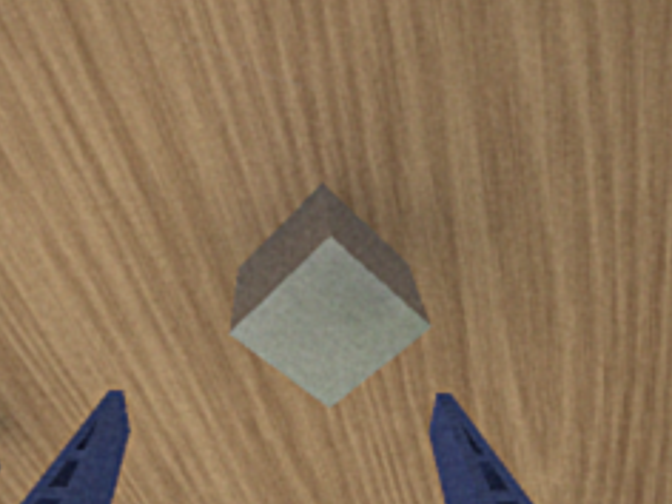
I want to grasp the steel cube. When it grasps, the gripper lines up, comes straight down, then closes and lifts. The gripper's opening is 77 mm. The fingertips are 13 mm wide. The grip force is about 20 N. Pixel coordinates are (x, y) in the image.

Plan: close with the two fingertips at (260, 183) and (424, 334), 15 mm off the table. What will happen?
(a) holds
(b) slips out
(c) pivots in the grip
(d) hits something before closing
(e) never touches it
a
